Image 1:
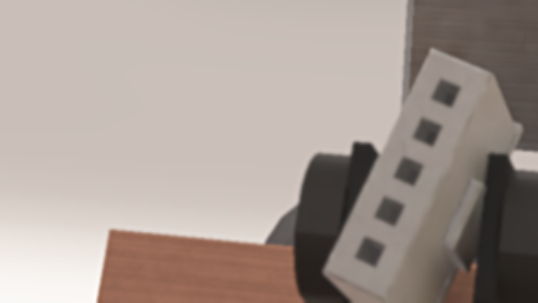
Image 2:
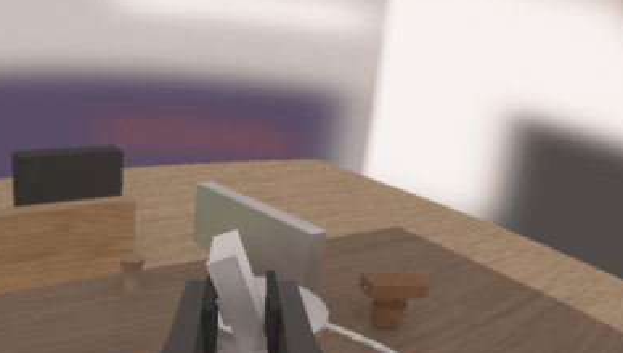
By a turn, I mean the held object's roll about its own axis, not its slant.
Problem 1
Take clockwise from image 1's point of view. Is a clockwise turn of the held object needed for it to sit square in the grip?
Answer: no

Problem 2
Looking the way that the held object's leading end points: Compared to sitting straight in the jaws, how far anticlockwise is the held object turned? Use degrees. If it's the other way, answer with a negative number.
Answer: 19

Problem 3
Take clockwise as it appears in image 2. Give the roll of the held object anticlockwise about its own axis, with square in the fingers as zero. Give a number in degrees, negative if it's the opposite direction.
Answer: 19

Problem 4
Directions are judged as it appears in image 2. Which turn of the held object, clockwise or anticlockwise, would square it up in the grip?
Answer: clockwise
